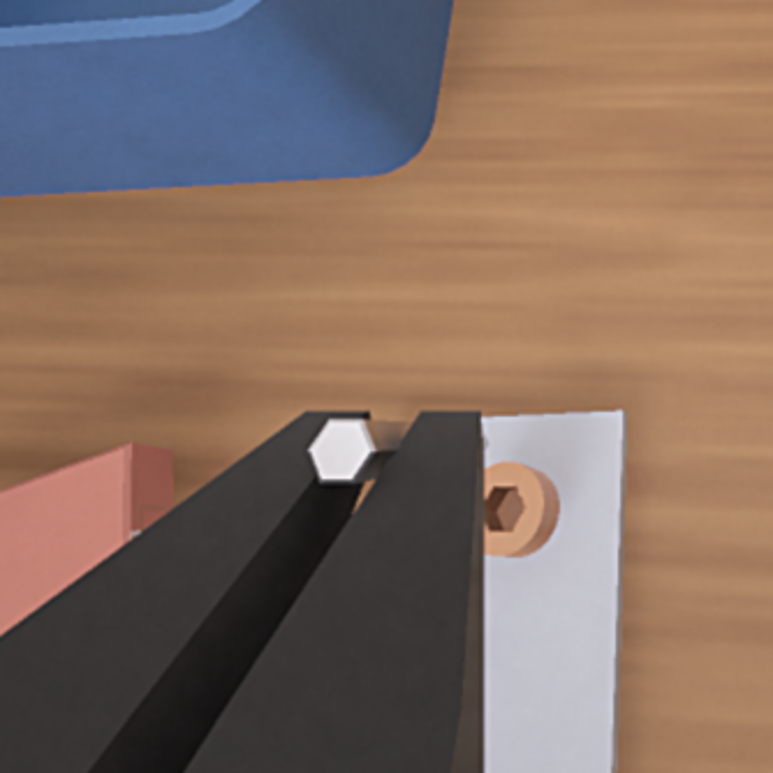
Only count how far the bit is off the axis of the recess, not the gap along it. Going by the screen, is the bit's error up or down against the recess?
The error is up on the screen.

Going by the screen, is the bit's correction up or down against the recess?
The correction is down on the screen.

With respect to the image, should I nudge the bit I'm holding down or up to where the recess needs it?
down

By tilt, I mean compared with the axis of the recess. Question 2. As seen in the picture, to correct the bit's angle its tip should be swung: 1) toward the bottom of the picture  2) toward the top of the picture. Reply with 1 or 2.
1

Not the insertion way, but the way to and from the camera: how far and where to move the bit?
5.8 mm closer to the camera

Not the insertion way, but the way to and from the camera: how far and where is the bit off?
5.8 mm too far from the camera

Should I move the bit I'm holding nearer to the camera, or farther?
I should move it nearer.

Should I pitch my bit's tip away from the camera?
No.

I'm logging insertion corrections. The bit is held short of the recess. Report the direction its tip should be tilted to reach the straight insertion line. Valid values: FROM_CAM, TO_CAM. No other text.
TO_CAM
